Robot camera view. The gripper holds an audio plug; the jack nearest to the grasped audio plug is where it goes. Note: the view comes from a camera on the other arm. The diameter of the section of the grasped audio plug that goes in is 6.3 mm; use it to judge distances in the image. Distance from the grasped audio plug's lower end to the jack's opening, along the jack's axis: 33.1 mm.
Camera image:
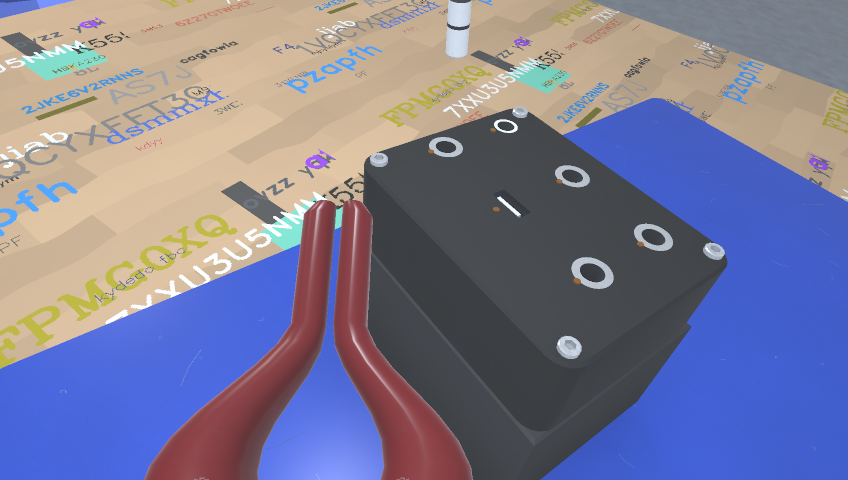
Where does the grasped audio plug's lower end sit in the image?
[456, 55]
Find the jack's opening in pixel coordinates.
[446, 147]
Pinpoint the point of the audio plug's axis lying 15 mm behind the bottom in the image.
[459, 3]
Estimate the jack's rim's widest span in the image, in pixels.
21 px
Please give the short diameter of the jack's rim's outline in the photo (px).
12 px
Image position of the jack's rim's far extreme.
[446, 141]
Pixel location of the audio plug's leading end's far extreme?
[456, 51]
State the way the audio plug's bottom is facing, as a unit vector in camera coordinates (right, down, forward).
[-0.03, 0.71, 0.70]
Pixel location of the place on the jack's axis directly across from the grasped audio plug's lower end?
[460, 54]
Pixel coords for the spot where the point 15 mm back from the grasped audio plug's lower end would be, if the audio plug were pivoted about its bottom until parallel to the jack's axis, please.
[463, 4]
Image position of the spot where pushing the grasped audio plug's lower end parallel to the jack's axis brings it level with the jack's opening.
[442, 147]
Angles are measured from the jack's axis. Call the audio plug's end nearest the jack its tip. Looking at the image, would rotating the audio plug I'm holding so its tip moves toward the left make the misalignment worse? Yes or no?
No
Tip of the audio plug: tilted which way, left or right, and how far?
4° to the right
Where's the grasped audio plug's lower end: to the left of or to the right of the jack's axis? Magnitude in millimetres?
left, 1.1 mm
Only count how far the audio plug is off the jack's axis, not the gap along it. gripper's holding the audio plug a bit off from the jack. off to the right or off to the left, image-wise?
to the left
